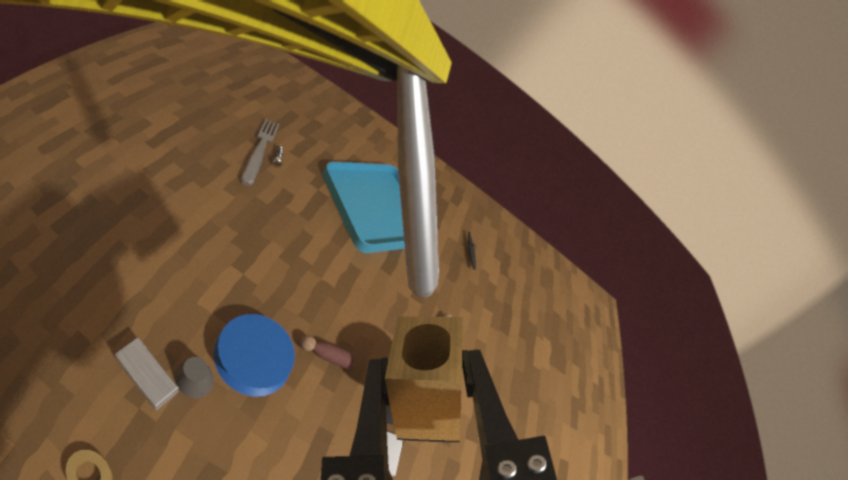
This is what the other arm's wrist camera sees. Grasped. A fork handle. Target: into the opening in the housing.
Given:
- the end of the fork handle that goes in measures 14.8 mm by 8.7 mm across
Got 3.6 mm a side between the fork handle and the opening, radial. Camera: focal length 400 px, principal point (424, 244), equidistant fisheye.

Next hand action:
It's lined up and straight, so slide it straight in.
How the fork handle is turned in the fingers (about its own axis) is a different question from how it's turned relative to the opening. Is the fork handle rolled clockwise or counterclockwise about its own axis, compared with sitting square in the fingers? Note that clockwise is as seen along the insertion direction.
Counterclockwise
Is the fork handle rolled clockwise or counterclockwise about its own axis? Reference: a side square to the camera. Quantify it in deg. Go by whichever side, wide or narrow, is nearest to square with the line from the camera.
Clockwise, 7°
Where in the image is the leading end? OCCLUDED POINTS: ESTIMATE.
(424, 288)
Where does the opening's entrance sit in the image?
(426, 345)
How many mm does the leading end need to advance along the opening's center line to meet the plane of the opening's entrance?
23 mm
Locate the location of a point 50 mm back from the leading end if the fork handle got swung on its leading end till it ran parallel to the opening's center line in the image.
(414, 123)
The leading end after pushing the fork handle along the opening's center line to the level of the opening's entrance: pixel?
(427, 341)
